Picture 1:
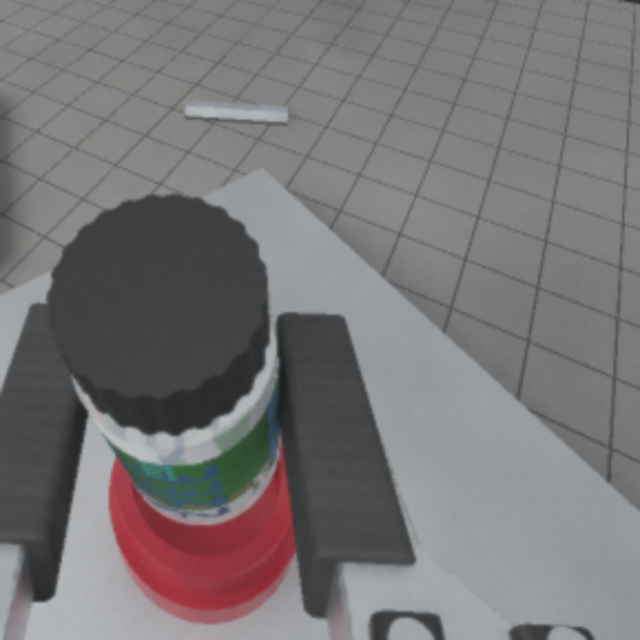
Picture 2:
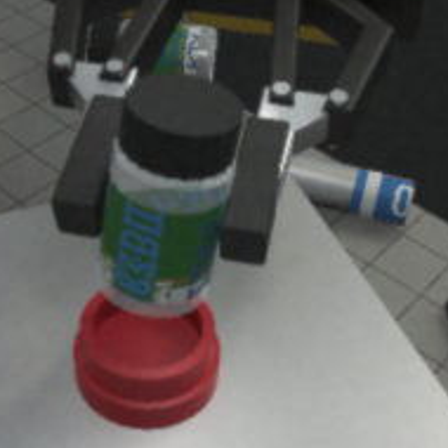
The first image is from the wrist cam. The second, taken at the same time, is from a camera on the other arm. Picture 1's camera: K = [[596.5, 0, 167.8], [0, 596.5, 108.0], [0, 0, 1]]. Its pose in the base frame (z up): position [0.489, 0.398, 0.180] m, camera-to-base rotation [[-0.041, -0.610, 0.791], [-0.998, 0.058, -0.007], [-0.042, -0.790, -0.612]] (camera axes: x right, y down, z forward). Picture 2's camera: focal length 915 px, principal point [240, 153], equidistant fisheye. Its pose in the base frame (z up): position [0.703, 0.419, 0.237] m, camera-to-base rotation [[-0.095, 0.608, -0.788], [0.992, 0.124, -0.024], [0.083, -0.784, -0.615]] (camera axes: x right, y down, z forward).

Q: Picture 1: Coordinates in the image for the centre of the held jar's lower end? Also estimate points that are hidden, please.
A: [201, 435]
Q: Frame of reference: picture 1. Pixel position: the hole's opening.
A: [204, 466]
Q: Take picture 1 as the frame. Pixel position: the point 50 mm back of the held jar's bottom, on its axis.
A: [161, 303]
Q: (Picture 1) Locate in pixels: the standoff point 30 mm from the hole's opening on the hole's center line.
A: [204, 394]
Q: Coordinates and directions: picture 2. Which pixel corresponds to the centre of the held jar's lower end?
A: [151, 283]
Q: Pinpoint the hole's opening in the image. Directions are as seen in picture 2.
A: [147, 325]
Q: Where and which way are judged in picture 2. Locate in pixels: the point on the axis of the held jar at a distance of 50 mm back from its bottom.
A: [181, 122]
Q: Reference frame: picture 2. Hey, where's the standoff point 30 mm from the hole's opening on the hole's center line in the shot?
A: [148, 246]
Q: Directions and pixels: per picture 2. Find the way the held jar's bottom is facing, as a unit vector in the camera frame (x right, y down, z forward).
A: [-0.19, 0.82, 0.53]
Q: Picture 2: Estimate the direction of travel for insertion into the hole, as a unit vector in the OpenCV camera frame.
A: [-0.08, 0.78, 0.62]
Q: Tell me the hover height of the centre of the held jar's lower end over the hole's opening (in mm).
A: 16.0 mm
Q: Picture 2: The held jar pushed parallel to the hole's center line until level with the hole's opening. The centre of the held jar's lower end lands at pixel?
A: [150, 323]
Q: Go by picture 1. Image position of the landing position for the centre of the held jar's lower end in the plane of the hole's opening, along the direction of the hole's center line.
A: [201, 470]
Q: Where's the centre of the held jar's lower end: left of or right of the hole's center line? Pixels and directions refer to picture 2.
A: right
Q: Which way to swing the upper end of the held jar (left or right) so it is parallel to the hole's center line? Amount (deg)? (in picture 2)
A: left, 7°
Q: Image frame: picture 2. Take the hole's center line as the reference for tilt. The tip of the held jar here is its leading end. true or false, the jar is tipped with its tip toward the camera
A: true
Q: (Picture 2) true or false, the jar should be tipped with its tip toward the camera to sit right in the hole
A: false
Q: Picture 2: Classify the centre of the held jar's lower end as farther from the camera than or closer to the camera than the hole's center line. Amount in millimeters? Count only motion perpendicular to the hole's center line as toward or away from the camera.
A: farther, 0.5 mm
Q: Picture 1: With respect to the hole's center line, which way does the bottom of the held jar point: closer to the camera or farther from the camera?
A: farther
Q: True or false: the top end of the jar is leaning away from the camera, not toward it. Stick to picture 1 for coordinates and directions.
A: False
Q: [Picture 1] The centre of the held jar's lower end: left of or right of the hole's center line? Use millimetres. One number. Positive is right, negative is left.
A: -0.6
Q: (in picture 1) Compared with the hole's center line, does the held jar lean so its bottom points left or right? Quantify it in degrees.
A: right, 6°
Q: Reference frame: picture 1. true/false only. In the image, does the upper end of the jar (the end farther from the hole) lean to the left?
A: true
